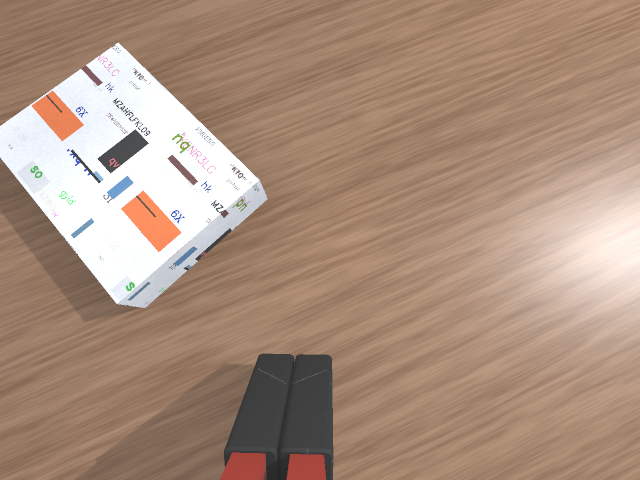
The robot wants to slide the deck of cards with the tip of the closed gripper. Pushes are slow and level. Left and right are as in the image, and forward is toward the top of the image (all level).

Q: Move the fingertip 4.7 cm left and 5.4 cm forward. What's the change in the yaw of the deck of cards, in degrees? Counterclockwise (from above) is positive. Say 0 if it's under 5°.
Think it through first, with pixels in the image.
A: The push goes from (295, 381) to (166, 218).
In the image, it goes mostly up.
The center of mass is at (131, 169).
The push's line passes through the center of mass.
Pushing up, through the center of mass, slides it with almost no turn.
Answer: 0
